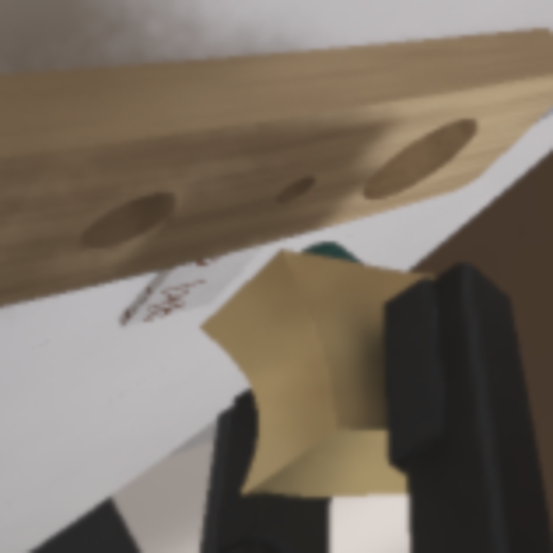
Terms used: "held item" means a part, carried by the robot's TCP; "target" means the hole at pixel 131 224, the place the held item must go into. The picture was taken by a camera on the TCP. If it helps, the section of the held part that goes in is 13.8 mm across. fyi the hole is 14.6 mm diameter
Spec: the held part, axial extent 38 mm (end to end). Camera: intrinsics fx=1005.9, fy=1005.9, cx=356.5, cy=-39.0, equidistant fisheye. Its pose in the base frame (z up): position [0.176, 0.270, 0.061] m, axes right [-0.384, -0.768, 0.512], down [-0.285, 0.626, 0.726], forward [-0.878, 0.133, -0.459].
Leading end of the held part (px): (319, 255)
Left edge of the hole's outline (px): (85, 249)
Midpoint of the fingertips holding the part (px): (357, 365)
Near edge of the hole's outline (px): (117, 208)
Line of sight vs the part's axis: 59°
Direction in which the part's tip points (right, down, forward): [-0.28, -0.64, 0.71]
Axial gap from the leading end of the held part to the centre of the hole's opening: 10 mm
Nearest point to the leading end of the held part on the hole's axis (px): (161, 283)
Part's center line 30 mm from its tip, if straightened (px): (418, 413)
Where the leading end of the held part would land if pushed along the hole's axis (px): (290, 207)
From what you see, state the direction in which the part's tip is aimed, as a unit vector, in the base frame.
[-0.34, -0.09, -0.94]
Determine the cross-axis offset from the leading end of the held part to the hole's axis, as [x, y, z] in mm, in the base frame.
[34.3, 8.9, 0.0]
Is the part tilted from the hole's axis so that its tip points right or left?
Right
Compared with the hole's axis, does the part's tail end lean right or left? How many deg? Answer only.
Left, 13°
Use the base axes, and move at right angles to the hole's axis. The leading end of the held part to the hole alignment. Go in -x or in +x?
+x
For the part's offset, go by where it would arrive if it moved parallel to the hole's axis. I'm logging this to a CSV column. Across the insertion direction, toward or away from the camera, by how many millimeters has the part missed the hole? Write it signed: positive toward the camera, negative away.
-28
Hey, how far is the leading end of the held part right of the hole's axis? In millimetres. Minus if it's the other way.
22
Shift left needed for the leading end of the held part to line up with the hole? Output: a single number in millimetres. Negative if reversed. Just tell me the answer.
22
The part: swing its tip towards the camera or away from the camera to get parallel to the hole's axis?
Towards
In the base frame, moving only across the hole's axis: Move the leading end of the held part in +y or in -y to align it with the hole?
+y
